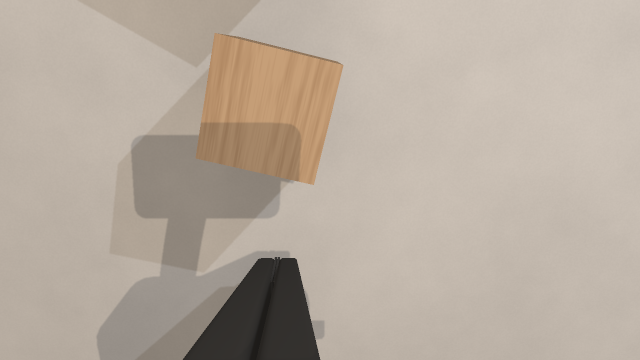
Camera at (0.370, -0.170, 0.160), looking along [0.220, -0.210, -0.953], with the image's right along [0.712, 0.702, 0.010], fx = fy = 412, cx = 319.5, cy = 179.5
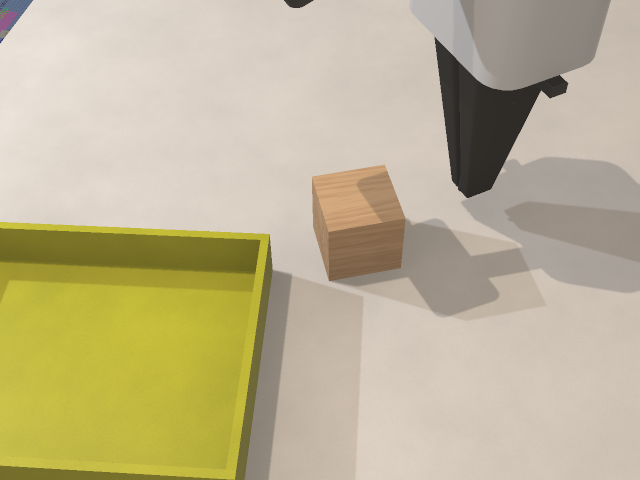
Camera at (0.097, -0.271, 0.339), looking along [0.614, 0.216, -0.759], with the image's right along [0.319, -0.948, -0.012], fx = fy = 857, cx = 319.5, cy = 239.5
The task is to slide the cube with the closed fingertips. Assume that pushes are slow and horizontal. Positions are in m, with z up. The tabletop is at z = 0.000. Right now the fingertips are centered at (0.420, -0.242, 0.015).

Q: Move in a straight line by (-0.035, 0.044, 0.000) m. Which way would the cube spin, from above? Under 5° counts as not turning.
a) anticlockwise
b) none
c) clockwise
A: a

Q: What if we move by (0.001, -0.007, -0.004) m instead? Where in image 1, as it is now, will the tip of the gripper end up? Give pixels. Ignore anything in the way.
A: (269, 282)

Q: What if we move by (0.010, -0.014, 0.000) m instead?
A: (272, 310)

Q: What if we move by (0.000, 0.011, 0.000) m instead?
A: (297, 256)

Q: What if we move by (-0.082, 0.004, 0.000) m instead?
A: (115, 125)

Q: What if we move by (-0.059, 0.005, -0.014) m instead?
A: (181, 156)
